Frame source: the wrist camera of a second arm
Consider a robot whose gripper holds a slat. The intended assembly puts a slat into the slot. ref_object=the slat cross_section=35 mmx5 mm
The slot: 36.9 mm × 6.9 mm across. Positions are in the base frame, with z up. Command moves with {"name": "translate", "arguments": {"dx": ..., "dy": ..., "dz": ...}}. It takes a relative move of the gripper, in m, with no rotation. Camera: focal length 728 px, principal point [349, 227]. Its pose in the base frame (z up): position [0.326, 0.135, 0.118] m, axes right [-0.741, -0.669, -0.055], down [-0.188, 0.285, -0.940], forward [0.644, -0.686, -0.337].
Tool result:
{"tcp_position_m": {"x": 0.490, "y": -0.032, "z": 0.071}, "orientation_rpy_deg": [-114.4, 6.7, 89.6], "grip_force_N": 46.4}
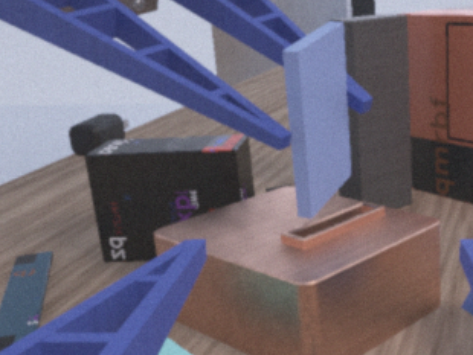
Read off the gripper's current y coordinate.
-0.032
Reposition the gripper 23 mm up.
{"name": "translate", "arguments": {"dx": 0.000, "dy": 0.000, "dz": 0.023}}
